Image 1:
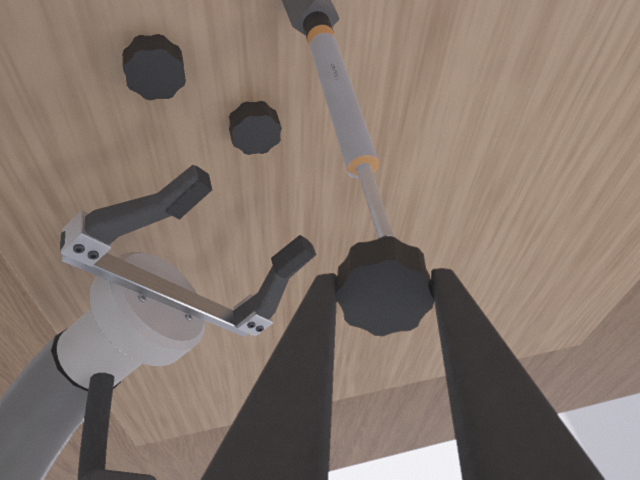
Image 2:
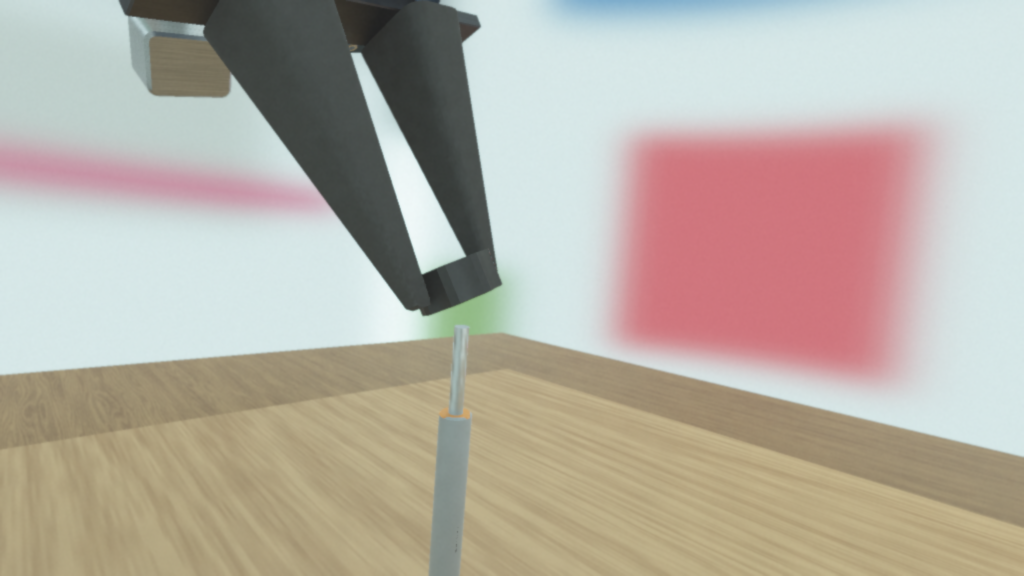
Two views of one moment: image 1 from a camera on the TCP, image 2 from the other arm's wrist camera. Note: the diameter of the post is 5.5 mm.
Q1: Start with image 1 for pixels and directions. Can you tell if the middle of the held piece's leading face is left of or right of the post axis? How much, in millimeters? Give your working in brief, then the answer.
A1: Leading end at (383, 273), post at (386, 240)
Gap along the axis ≈ 10.7 mm
Pushed straight on, it lands at (375, 247)
Its miss has a component of 13.4 px left
Scale that way ≈ 2.93 px/mm
Offset = 13.4 / 2.93 = 4.6 mm
=> Left, 4.6 mm
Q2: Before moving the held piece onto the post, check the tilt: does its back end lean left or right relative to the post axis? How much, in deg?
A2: Left, 8°
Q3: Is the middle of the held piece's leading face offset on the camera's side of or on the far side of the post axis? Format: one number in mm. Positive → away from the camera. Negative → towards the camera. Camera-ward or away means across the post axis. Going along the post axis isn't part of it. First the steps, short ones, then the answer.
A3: Image 1: leading end at (383, 273), post at (386, 240)
Image 2: leading end at (462, 300), post at (461, 326)
Let g be the gap along the axis, d the offset away from image 1's camera, and s the offset to the right in image 1
s ≈ -4.6 mm
In image 1 it looks 10.3 mm out along the axis: 0.85 g + 0.52 d + 0.01 s = 10.3
In image 2 it looks -0.3 mm across the axis (right is positive): 0.85 d + 0.52 s = -0.3
Solving: g = 10.7 mm, d = 2.5 mm
=> +2.5
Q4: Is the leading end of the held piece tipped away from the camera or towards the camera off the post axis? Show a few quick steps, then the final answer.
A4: If it were straight, the held piece would be seen about 62° from end-on
It's seen about 37° from end-on
Its back end leans 62 - 37 = 25° towards the camera, so its leading end points away from the camera
=> Away
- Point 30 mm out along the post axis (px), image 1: (412, 318)
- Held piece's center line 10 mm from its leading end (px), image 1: (384, 292)
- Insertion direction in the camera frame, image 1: [-0.20, -0.81, 0.55]
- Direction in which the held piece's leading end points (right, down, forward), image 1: [0.07, -0.54, 0.84]
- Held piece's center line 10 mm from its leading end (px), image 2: (452, 274)
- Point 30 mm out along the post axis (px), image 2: (467, 245)
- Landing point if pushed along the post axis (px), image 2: (460, 329)
